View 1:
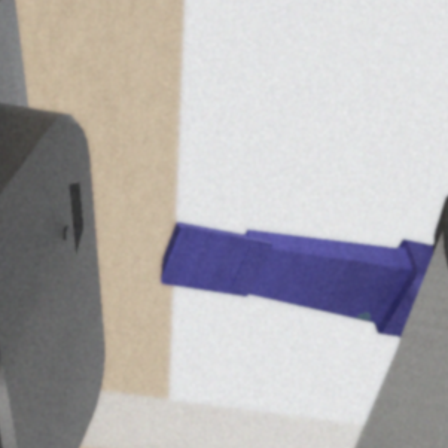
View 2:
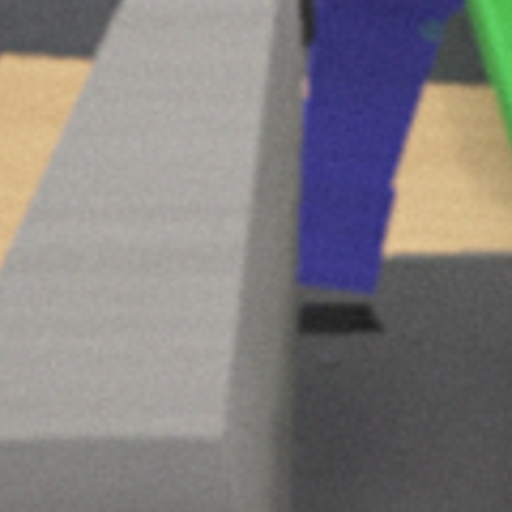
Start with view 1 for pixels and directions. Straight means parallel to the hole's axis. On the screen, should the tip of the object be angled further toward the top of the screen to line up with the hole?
No
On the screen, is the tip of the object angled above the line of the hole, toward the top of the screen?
Yes
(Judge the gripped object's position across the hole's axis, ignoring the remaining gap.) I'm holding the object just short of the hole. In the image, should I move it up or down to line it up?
up
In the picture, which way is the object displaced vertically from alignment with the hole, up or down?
Down
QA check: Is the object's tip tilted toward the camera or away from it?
The tip is tilted 25° toward the camera.
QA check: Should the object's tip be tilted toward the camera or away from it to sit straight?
The tip should be tilted 25° away from the camera.
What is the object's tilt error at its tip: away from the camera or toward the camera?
The tip is off by 25° toward the camera.
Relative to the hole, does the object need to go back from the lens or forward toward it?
Back from the lens, 2.6 mm.
